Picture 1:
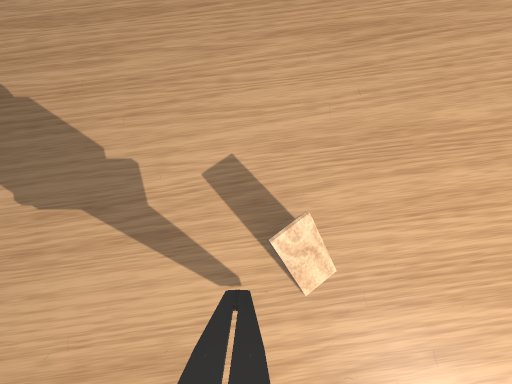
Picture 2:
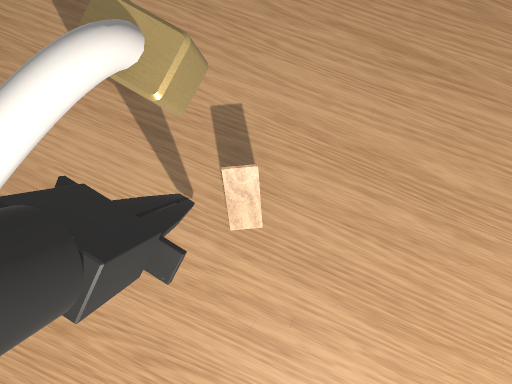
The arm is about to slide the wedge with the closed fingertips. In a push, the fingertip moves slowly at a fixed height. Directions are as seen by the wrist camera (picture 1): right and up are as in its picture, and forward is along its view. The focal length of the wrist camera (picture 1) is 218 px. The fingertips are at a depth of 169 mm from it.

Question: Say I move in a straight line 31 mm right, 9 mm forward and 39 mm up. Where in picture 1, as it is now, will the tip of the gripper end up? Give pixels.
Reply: [276, 239]

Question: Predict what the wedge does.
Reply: It slides, and turns clockwise by about 15° (seen from above).
